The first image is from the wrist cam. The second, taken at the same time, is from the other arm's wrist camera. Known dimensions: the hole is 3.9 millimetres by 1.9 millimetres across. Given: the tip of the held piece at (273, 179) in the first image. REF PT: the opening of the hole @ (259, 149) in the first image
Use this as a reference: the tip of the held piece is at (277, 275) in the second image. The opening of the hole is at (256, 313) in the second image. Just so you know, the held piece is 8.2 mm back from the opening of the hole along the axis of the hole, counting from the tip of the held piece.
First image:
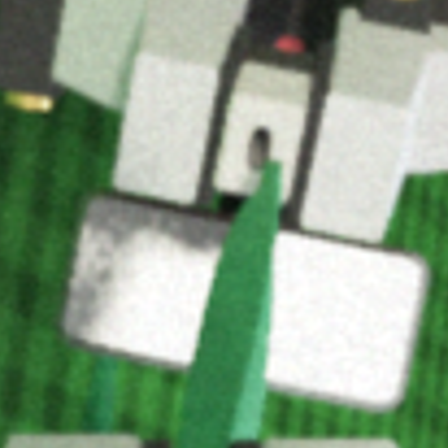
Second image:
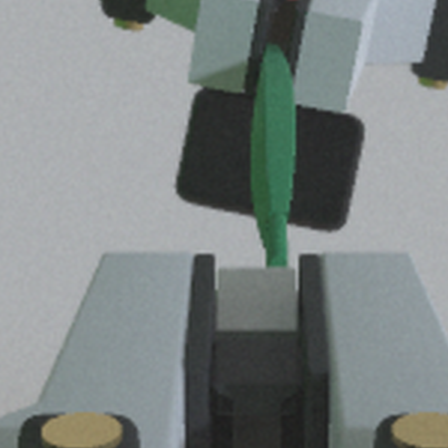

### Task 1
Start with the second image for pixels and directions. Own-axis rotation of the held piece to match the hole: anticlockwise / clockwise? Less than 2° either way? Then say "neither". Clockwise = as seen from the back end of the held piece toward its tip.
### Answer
clockwise
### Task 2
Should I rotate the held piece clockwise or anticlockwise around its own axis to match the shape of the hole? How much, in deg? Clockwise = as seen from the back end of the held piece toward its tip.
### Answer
10° clockwise
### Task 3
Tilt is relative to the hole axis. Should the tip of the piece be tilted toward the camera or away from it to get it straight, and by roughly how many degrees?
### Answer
Away from the camera, 2°
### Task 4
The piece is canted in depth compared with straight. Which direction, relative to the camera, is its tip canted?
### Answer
Toward the camera
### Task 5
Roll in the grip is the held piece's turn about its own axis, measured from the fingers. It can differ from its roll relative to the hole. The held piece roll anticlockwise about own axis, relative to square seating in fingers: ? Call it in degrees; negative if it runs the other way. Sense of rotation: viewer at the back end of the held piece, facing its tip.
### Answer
0
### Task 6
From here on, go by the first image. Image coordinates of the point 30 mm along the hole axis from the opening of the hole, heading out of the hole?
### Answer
(233, 246)
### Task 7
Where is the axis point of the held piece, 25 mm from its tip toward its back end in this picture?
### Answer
(256, 254)
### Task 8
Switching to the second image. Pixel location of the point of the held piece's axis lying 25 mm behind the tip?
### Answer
(274, 191)
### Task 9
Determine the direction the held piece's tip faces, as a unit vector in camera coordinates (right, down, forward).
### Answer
[0.00, 0.31, -0.95]
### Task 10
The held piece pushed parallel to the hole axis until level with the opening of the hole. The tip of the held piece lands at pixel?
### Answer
(278, 312)
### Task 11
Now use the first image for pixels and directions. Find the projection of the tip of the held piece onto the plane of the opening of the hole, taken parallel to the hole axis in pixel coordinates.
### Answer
(278, 154)
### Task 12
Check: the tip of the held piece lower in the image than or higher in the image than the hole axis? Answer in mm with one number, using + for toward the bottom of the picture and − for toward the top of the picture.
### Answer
0.5
